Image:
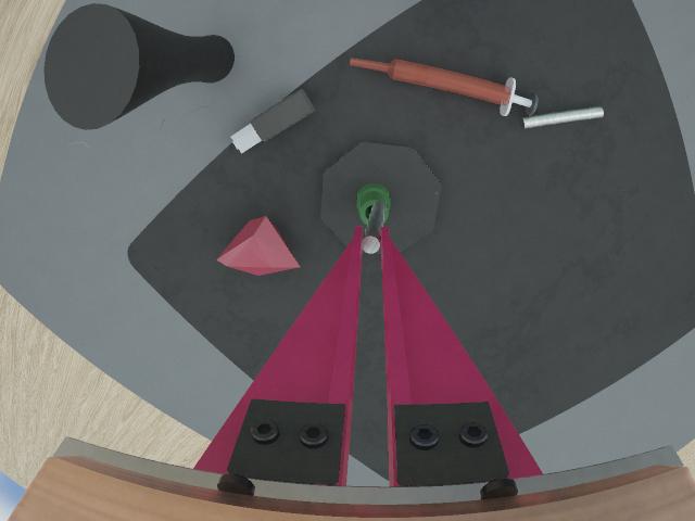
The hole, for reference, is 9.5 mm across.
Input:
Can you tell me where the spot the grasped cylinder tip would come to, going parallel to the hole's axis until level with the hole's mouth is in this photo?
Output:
[379, 206]

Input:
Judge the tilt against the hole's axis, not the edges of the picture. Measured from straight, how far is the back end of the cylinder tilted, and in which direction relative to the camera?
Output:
6°, toward the camera

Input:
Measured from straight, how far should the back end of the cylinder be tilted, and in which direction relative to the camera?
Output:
6°, away from the camera

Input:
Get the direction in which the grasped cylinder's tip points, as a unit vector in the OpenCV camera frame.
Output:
[0.14, -0.39, 0.91]

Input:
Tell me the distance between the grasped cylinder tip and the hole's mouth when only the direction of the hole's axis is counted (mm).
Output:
0.6 mm

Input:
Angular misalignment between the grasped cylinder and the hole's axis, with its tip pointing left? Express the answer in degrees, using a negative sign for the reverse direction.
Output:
-5

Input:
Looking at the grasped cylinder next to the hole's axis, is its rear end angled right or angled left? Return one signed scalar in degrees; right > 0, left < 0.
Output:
-5

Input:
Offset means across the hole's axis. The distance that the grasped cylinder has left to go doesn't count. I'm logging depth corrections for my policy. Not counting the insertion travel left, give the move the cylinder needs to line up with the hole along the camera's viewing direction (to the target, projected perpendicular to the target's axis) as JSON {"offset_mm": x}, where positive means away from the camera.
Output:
{"offset_mm": 3.4}

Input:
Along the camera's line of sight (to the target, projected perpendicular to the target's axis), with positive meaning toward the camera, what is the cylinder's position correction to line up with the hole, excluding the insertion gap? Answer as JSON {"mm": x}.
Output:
{"mm": -3.4}

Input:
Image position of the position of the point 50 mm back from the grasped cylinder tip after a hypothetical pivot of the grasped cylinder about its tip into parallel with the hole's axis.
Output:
[383, 251]

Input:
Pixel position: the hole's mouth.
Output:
[374, 213]

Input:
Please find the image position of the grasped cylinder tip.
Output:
[379, 207]

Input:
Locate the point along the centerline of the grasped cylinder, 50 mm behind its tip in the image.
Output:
[371, 240]

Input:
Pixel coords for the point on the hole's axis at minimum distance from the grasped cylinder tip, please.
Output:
[374, 213]
